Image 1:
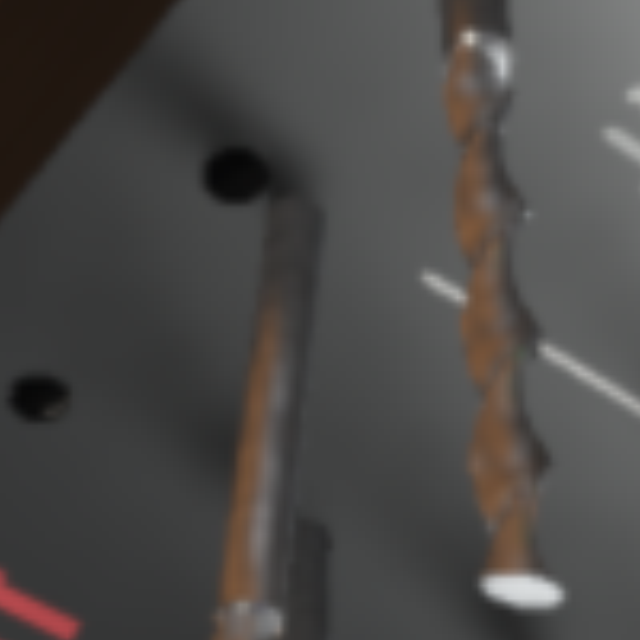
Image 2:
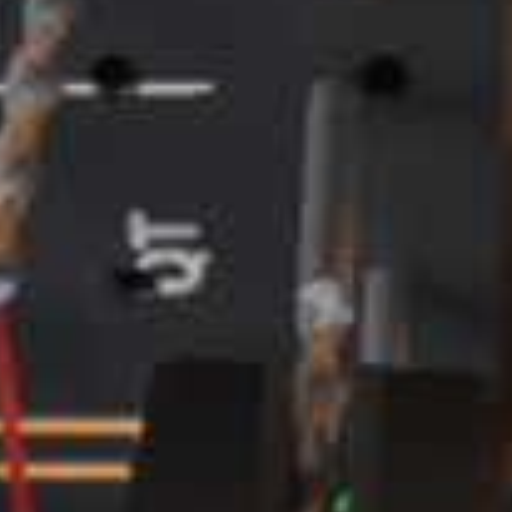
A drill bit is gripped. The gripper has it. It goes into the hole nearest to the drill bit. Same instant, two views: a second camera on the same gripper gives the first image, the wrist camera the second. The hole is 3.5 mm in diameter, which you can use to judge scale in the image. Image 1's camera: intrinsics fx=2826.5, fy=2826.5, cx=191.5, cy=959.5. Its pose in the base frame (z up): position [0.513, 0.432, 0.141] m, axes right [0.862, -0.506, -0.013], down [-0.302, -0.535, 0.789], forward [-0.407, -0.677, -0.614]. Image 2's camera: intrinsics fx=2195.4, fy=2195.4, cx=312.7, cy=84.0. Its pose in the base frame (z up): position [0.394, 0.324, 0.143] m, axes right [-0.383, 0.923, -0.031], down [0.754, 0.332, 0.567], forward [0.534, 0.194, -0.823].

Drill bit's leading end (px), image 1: [297, 214]
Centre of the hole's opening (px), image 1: [235, 176]
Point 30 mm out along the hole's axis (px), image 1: [232, 604]
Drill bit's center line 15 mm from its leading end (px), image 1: [270, 441]
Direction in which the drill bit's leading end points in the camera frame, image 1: [0.10, -0.85, 0.52]
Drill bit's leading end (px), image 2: [333, 96]
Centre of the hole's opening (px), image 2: [384, 76]
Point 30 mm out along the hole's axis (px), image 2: [382, 385]
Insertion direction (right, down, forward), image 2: [0.03, -0.57, 0.82]
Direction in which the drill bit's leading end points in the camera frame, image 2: [0.03, -0.44, 0.90]
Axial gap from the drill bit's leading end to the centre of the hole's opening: 0.12 cm
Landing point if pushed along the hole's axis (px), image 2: [334, 85]
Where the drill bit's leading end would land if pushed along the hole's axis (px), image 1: [297, 199]
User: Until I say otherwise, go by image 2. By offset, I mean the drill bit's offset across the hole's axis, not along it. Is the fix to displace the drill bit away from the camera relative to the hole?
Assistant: No
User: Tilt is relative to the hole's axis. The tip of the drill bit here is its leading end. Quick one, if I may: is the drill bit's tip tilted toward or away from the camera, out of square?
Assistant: Away
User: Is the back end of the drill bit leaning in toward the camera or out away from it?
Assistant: toward
